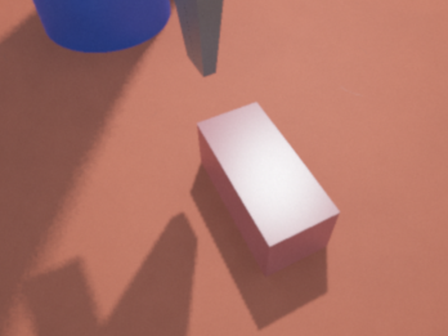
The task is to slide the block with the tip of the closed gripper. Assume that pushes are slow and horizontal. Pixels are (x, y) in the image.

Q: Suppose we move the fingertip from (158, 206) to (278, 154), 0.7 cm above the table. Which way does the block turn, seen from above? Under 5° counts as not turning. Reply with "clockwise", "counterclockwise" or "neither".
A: clockwise
